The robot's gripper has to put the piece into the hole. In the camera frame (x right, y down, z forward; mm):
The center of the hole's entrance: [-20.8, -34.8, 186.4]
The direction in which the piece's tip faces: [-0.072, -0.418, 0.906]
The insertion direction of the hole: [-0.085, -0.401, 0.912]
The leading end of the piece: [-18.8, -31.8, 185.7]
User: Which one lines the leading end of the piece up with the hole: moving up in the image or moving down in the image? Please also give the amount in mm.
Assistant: up, 2 mm
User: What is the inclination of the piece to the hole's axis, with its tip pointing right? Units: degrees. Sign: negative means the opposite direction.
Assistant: 0.7
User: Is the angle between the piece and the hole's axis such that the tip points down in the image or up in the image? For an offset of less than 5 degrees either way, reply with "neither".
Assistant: neither
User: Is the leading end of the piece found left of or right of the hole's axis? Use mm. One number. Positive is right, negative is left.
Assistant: 2
